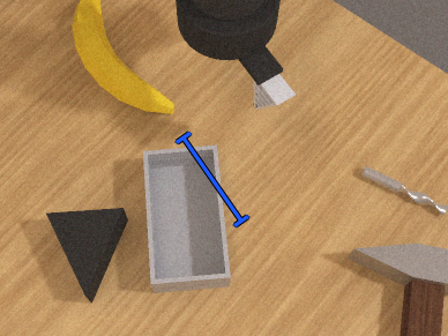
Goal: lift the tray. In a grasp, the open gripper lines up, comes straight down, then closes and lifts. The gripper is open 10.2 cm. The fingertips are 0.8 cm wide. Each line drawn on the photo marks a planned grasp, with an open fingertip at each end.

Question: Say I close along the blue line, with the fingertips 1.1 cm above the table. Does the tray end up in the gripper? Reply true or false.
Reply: false
